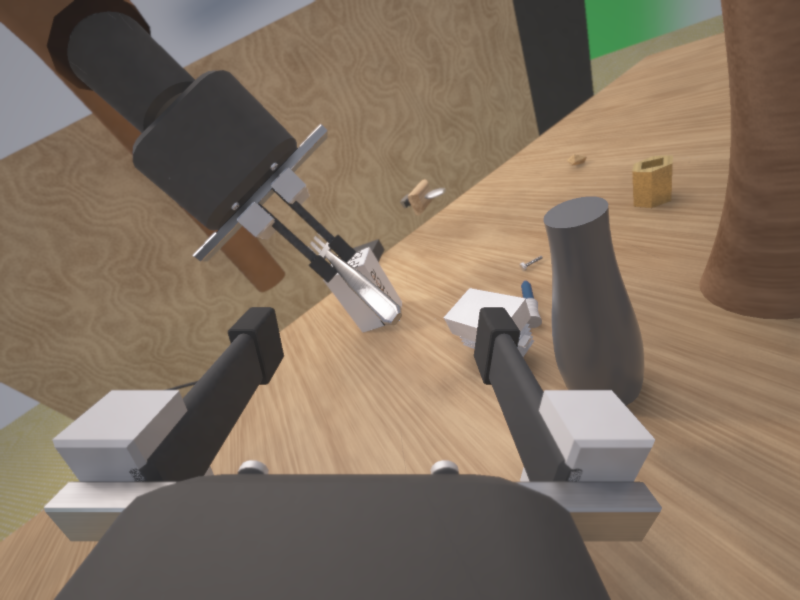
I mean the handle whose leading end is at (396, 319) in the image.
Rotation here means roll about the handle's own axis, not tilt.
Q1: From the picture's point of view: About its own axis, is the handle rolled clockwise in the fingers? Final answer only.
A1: no
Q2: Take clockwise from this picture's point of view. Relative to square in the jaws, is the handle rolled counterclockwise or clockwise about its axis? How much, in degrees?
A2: counterclockwise, 10 degrees
